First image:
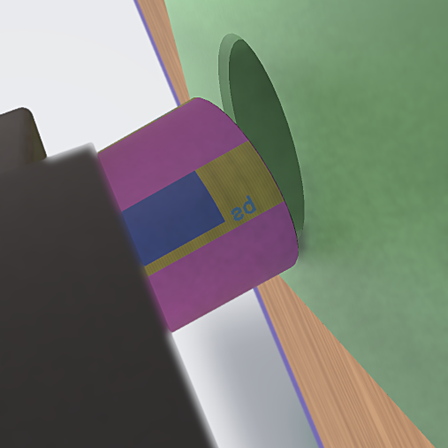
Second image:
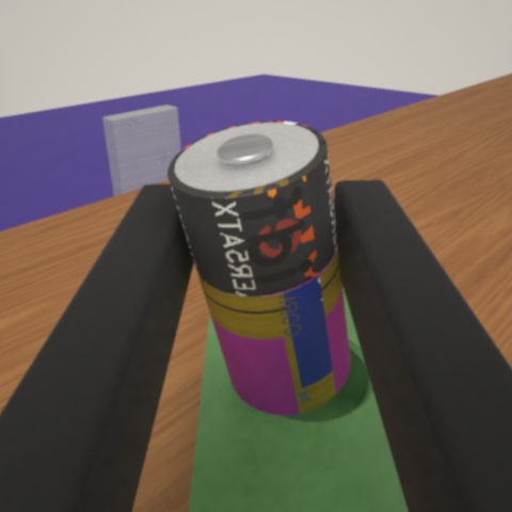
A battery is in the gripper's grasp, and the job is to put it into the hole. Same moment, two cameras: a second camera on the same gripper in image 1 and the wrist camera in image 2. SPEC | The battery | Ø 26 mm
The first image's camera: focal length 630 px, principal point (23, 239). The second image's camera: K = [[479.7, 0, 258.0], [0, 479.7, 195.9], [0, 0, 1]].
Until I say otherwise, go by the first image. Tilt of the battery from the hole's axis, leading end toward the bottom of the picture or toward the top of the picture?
up
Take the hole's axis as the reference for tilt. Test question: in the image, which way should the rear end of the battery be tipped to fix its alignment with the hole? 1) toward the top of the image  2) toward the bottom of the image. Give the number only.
1
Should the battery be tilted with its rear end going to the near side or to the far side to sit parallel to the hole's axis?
far side
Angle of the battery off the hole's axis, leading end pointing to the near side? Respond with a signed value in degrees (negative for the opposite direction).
-5
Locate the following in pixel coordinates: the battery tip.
(239, 182)
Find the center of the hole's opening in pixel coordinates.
(256, 139)
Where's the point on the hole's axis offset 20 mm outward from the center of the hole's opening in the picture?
(113, 187)
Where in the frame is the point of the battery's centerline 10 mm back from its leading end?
(174, 218)
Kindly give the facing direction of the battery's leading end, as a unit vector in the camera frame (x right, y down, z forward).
[0.87, -0.49, -0.04]
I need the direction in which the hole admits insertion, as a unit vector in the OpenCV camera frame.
[0.94, -0.31, -0.13]
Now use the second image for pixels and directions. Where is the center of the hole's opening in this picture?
(308, 369)
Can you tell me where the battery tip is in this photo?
(289, 361)
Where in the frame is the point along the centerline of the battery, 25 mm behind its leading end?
(270, 271)
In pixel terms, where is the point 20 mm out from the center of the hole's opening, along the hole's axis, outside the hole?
(309, 291)
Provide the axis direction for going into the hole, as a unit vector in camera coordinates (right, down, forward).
[0.02, 0.93, 0.38]
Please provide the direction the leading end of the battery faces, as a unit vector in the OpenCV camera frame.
[0.17, 0.84, 0.51]
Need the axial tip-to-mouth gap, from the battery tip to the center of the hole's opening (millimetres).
3.8
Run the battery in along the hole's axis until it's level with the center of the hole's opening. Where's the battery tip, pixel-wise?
(288, 375)
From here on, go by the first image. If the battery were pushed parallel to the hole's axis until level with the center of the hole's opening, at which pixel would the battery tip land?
(268, 173)
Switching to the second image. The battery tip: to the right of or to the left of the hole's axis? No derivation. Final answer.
left
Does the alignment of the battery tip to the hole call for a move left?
no
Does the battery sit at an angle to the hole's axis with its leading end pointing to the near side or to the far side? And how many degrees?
9° to the far side
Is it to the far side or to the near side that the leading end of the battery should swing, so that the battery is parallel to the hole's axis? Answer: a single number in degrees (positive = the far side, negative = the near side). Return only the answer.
-9
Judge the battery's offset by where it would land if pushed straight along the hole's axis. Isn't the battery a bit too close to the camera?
Yes
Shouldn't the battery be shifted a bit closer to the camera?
No
